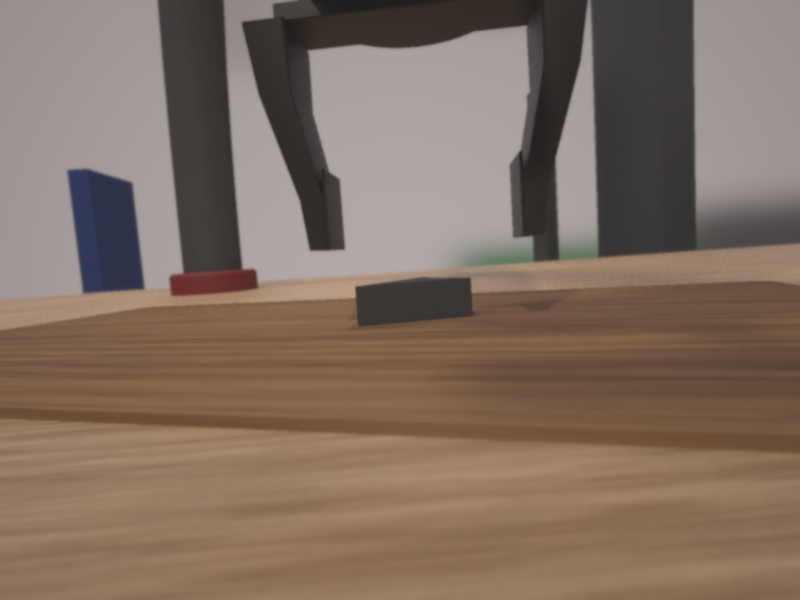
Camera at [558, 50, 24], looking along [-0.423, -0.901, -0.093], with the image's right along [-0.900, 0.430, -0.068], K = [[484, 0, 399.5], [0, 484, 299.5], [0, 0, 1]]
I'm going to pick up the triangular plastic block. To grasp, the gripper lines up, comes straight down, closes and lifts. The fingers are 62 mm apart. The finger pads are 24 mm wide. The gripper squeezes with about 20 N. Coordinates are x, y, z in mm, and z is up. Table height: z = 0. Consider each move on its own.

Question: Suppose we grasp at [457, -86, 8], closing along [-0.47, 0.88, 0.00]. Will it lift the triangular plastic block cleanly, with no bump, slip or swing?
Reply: No

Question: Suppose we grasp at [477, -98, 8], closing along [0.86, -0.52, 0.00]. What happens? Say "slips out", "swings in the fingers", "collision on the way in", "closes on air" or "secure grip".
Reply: secure grip

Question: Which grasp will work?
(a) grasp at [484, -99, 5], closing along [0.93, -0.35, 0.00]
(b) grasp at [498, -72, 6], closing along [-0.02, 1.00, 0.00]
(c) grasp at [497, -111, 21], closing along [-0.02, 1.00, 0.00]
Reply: (a)

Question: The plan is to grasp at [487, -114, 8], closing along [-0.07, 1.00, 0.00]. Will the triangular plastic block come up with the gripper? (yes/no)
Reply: yes

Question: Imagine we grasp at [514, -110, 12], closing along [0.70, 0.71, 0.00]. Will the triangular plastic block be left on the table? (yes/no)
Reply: yes

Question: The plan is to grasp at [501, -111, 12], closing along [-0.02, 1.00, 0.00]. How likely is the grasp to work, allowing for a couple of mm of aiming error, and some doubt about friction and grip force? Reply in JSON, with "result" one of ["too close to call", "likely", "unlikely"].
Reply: {"result": "too close to call"}
